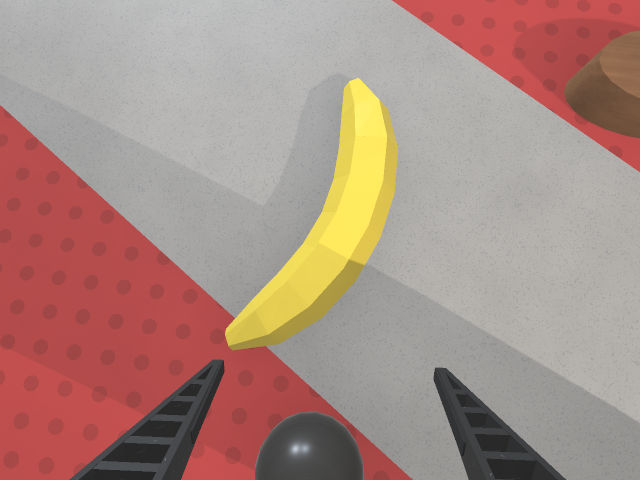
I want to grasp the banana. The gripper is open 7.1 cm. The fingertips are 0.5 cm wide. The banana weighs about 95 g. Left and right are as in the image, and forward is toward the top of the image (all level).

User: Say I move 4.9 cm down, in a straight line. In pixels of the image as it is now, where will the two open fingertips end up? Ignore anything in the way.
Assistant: (253, 348) and (404, 353)

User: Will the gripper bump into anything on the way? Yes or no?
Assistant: No

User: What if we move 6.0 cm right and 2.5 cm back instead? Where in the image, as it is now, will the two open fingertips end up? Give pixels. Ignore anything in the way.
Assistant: (403, 447) and (627, 456)

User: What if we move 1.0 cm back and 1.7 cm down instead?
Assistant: (235, 385) and (422, 392)

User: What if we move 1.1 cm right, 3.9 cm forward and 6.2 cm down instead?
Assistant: (281, 268) and (416, 272)
